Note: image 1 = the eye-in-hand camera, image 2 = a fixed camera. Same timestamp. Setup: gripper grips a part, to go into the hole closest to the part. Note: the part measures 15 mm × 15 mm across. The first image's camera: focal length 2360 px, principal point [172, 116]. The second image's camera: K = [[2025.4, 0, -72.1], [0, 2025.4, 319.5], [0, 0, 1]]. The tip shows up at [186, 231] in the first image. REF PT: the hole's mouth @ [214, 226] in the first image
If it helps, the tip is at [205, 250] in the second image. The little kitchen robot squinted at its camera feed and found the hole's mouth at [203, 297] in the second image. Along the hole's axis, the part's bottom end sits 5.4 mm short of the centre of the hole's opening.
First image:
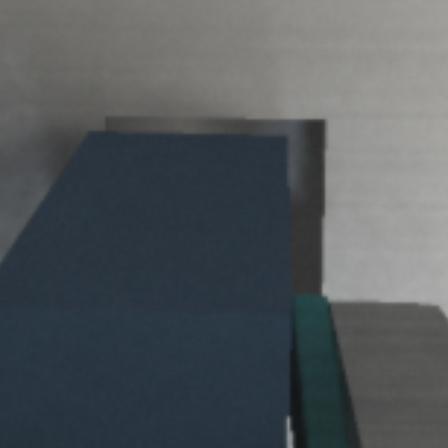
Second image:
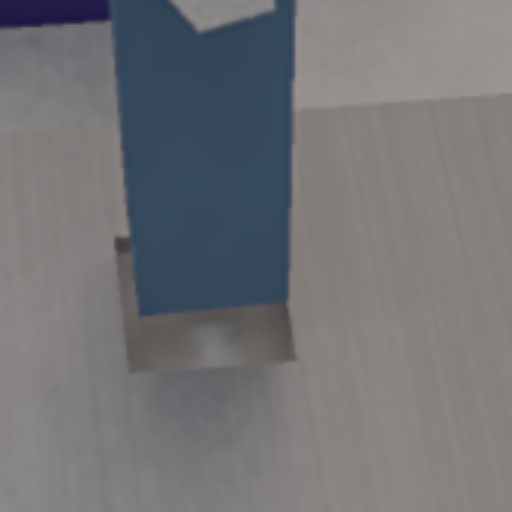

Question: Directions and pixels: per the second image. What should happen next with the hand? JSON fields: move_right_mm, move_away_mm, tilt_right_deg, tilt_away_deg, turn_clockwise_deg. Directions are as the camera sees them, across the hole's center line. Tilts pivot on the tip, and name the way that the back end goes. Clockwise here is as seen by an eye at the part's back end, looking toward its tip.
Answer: {"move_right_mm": 0.1, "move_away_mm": -2.2, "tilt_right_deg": 3, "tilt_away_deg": -2, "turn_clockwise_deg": 0}
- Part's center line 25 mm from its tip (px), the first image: [171, 293]
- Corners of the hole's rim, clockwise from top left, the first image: [106, 116], [326, 119], [321, 337], [102, 333]
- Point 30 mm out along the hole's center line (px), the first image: [224, 277]
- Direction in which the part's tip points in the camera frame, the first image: [0.05, -0.12, 0.99]
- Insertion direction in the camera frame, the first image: [-0.01, -0.06, 1.00]
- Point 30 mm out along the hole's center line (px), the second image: [216, 115]
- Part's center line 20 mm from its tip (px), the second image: [201, 121]
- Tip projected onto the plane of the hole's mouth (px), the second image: [203, 280]
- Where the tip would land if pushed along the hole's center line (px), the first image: [185, 223]
